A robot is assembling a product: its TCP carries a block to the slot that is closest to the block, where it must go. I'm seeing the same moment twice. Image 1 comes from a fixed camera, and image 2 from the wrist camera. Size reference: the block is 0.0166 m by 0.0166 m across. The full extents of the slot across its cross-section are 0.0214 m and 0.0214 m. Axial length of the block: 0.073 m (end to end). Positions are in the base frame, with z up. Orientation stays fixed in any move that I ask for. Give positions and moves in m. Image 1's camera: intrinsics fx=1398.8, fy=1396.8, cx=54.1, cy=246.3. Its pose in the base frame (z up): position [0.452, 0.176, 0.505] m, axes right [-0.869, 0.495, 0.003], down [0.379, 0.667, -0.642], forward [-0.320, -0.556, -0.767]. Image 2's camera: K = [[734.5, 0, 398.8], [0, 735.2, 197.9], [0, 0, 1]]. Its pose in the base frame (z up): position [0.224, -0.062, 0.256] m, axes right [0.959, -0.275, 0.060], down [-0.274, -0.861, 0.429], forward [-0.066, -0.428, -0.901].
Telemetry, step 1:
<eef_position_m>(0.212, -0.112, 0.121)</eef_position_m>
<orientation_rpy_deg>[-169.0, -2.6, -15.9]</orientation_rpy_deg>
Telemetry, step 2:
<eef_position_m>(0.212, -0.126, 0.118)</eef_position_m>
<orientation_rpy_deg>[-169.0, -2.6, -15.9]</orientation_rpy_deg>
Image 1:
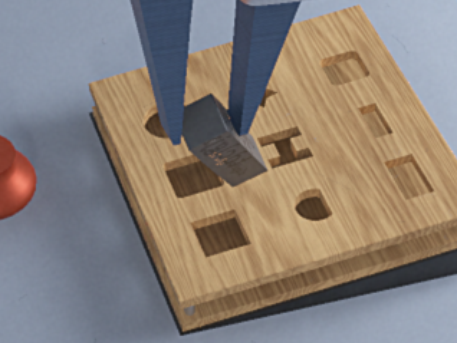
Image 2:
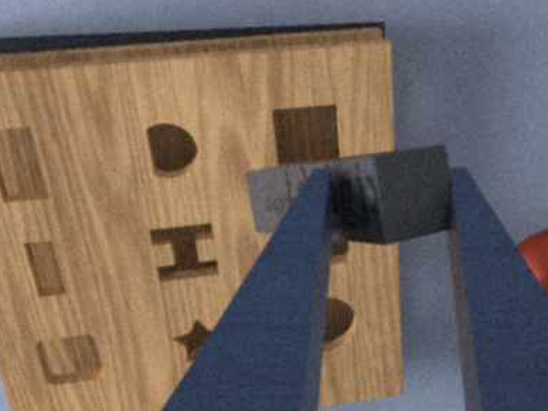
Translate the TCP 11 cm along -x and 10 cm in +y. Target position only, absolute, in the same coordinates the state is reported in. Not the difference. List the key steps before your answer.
Now at (0.212, -0.126, 0.118)
Move by (-0.110, 0.100, 0.000)
x: 0.212 - 0.110 = 0.102
y: -0.126 + 0.100 = -0.026
z: 0.118 + 0.000 = 0.118
Answer: (0.102, -0.026, 0.118)
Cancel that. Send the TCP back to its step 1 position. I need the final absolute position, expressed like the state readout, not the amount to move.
(0.212, -0.112, 0.121)
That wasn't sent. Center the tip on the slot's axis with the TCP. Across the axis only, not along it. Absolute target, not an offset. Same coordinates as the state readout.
(0.223, -0.129, 0.116)
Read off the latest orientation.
[-169.0, -2.6, -15.9]
